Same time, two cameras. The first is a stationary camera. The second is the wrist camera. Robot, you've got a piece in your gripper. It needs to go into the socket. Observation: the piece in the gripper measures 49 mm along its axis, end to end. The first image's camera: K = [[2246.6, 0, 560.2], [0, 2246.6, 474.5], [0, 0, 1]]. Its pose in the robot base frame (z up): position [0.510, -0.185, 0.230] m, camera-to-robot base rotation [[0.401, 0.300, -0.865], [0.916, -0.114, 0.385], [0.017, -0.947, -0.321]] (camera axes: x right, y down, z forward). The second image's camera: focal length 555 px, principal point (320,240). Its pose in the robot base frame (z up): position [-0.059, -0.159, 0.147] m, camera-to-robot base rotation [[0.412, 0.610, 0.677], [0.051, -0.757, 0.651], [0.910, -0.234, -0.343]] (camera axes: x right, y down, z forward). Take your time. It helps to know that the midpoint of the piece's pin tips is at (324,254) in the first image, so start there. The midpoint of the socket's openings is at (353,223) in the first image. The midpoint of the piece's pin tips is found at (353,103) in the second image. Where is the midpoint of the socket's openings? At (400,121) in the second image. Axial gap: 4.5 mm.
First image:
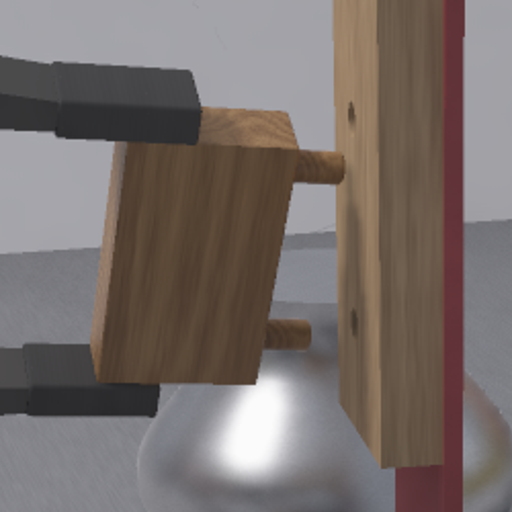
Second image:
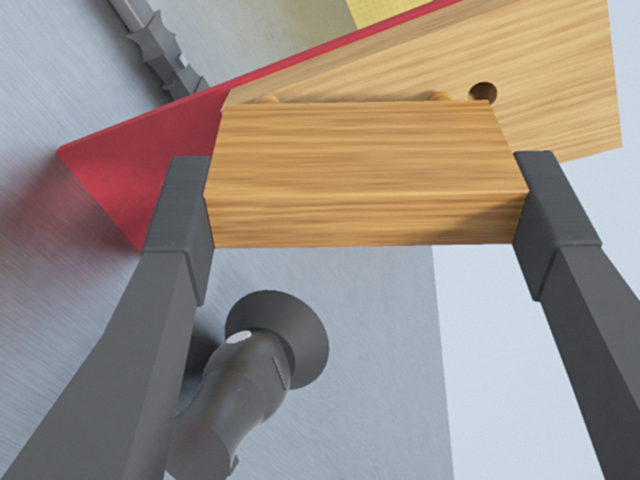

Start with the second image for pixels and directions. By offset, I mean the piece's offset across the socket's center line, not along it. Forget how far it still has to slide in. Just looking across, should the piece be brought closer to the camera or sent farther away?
farther away
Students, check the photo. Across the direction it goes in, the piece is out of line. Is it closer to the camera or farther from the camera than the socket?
Closer
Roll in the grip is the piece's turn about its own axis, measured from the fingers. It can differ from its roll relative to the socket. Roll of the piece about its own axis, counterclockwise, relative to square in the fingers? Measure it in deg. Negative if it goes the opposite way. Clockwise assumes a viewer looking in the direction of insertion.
0.0
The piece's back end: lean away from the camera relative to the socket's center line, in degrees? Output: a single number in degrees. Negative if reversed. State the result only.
1.0
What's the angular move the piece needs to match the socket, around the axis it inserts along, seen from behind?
22.9 degrees counterclockwise
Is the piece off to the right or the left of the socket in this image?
The left
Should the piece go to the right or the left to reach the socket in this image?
The right
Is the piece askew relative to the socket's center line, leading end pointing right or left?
Left
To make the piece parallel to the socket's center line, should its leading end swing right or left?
Right
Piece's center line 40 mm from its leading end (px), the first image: (150,248)
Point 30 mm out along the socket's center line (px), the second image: (400,182)
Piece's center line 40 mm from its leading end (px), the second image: (361,194)
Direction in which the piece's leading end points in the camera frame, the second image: [0.00, -0.68, 0.73]
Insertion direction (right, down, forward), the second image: [0.11, -0.67, 0.74]
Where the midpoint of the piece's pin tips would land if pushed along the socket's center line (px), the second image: (354,96)
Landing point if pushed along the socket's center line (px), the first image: (343,253)
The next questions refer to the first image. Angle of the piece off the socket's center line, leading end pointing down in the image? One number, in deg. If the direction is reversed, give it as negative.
4.6
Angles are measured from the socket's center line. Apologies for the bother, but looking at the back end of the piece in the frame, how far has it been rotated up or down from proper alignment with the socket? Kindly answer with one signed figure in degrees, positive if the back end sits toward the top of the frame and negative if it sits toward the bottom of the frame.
+4.6°
